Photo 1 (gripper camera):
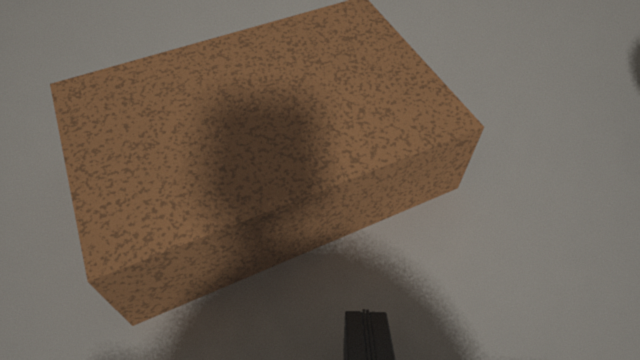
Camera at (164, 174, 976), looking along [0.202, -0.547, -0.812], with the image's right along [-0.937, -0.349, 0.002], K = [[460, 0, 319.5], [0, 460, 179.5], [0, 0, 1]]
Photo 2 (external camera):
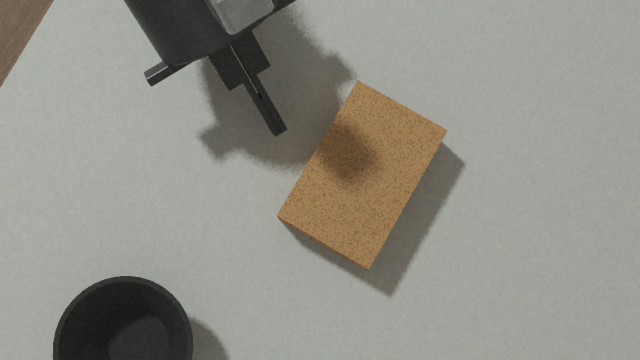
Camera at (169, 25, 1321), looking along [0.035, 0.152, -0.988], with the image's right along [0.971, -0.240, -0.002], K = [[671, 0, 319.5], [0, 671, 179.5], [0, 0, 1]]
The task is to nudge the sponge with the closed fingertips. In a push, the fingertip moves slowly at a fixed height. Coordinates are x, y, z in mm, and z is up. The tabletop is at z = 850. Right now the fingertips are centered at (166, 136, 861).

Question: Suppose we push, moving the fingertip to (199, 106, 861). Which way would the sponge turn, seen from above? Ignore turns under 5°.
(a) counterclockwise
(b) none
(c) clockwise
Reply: b

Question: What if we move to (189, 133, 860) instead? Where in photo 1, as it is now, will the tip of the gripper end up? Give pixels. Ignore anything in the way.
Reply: (285, 287)

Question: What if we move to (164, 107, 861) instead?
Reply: (401, 235)

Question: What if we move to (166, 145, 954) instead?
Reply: (431, 35)
